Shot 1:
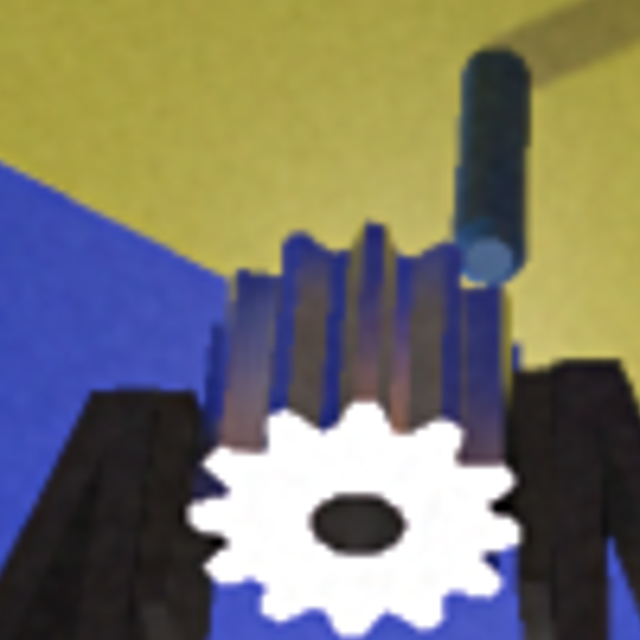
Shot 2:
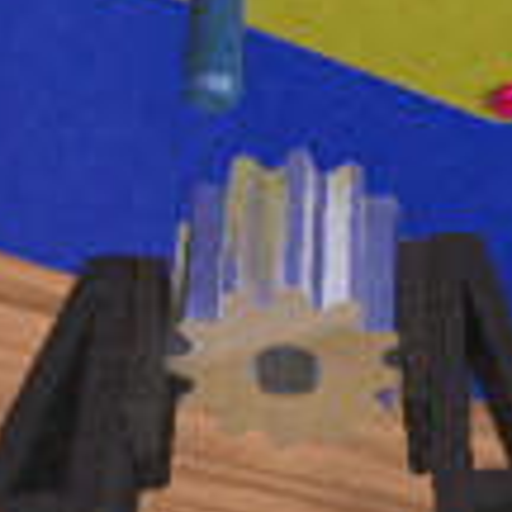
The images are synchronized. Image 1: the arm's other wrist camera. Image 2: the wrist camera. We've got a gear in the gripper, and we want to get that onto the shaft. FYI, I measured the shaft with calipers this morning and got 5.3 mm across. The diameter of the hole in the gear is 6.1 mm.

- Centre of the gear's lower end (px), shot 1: x=367, y=342
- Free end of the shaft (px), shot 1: x=489, y=259
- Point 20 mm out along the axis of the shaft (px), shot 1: x=482, y=422
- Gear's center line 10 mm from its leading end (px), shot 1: x=361, y=453
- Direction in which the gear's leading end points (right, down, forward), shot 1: [0.00, -0.74, 0.67]
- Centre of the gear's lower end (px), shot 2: x=293, y=236
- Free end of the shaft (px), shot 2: x=210, y=102
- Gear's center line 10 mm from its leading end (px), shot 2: x=289, y=319
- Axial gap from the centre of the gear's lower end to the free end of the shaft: 14 mm
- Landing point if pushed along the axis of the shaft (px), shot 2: x=295, y=114
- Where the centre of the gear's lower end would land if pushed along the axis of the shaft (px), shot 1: x=379, y=235
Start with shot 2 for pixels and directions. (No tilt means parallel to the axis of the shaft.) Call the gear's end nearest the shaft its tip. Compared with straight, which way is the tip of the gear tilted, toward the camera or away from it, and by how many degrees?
Away from the camera, 11°
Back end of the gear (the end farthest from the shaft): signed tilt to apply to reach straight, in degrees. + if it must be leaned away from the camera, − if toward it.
11°
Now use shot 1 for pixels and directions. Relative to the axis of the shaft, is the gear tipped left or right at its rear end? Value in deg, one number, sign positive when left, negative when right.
-2
